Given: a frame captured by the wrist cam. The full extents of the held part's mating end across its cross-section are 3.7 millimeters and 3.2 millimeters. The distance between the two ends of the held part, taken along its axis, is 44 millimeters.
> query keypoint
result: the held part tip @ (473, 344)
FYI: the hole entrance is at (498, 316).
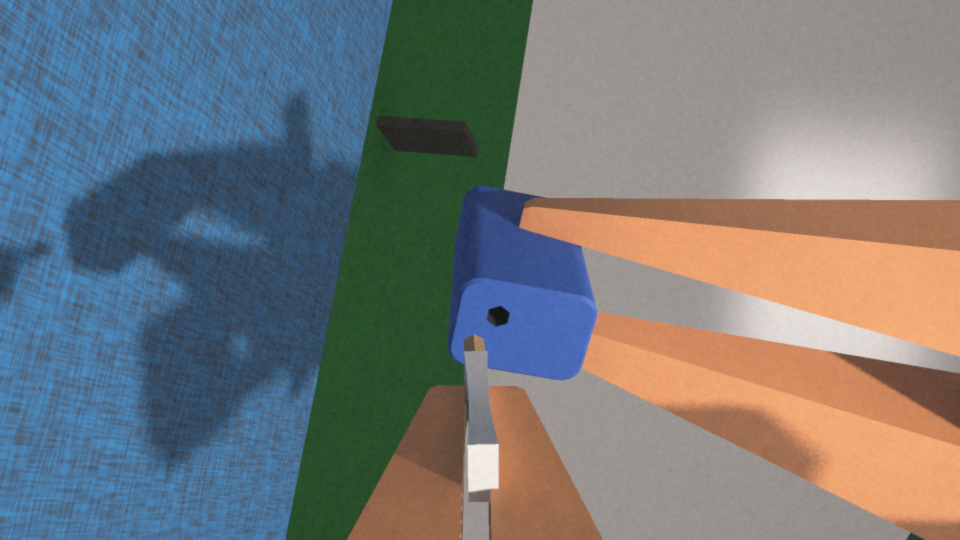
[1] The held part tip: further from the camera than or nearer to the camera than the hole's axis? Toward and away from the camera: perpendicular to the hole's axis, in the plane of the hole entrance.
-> Nearer
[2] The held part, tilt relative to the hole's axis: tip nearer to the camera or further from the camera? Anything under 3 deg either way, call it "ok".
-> Further
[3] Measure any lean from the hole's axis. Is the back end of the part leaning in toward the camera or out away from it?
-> toward
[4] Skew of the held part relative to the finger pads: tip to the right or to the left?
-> Left
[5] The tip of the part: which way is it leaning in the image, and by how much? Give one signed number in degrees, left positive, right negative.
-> 2°
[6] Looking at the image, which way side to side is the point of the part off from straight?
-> Left
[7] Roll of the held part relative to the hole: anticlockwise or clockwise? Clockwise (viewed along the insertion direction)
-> Anticlockwise
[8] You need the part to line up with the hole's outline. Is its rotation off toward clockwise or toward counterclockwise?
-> It's off toward counterclockwise.
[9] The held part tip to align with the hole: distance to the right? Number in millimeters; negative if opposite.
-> 4
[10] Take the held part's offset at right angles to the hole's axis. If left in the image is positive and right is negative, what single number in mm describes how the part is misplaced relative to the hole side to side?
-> +4 mm
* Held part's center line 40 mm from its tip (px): (482, 458)
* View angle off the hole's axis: 30 deg
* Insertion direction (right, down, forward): [0.00, -0.45, 0.90]
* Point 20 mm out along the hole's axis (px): (500, 381)
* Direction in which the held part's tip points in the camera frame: [-0.03, -0.25, 0.97]
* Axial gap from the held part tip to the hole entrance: 11 mm
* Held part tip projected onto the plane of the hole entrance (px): (474, 311)
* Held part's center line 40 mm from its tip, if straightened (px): (470, 519)
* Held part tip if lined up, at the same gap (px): (499, 349)
